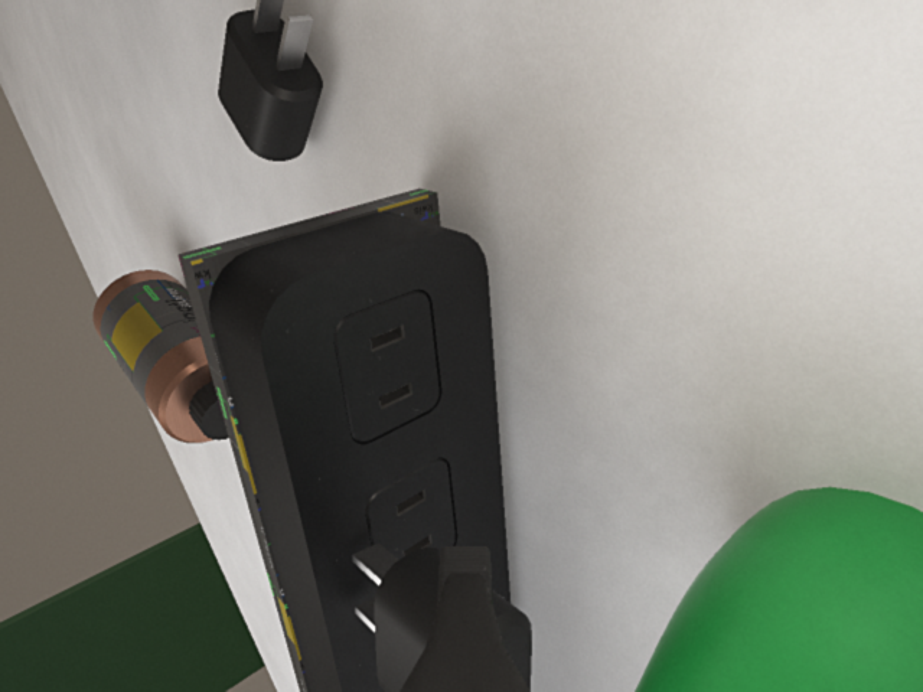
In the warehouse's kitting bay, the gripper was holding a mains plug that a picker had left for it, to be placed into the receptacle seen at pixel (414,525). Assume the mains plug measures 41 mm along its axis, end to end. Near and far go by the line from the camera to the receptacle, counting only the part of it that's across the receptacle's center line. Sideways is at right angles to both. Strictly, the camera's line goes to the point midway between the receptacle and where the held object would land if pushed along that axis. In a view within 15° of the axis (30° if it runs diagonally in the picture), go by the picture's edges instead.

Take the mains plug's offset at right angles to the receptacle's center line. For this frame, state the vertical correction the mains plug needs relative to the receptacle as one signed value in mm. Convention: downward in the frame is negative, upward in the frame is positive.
+14 mm
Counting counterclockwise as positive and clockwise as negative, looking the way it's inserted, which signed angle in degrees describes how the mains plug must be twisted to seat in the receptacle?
8.9°
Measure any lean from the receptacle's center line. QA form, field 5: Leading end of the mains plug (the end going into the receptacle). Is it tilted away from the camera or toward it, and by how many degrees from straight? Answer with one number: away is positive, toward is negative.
3.2°
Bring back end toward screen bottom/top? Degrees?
Toward screen bottom, 1.6°
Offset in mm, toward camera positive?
3 mm
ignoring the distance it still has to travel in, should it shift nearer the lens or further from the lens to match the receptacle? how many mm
further from the lens, 3 mm
